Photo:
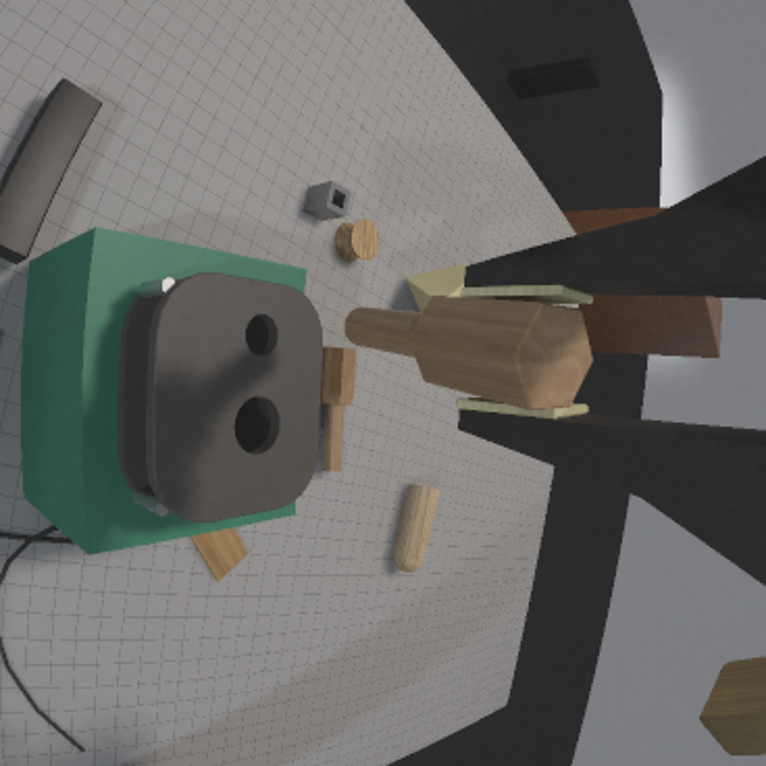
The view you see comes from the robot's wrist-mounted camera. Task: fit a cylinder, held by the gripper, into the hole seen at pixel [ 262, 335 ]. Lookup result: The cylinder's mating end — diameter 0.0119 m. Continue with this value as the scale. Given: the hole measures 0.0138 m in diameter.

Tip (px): x=361, y=326
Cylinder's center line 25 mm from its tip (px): x=405, y=333
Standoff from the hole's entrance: 33.1 mm

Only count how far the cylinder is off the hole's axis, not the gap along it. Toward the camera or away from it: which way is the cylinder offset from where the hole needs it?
Away

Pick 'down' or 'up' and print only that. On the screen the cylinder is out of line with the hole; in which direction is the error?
up

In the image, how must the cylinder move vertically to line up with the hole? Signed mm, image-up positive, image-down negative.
-2.4 mm

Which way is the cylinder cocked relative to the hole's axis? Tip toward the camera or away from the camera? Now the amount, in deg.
20.0° away

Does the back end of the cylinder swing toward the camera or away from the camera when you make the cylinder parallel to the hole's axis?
Away

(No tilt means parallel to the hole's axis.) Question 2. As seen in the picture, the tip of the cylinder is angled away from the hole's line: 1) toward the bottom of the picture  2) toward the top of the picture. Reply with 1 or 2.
2

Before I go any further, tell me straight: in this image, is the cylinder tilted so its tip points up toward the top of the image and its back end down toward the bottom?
Yes
